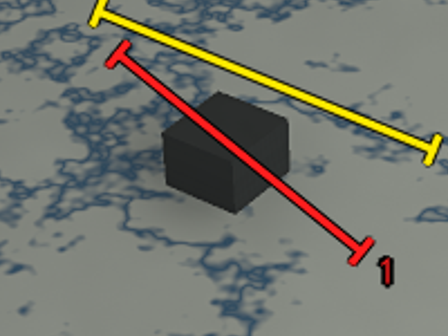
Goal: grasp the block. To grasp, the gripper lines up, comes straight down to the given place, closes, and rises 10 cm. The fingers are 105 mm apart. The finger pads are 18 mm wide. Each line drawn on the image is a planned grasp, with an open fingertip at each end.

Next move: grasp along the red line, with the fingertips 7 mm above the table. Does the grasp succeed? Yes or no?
Yes
